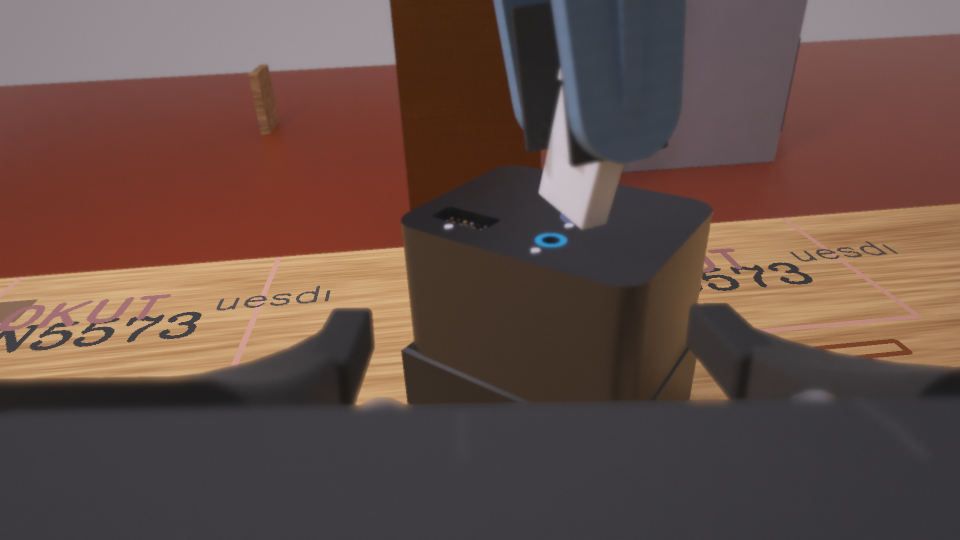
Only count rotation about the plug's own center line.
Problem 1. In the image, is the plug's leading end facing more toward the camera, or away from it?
away

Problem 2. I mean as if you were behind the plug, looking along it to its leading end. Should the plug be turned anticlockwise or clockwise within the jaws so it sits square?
clockwise
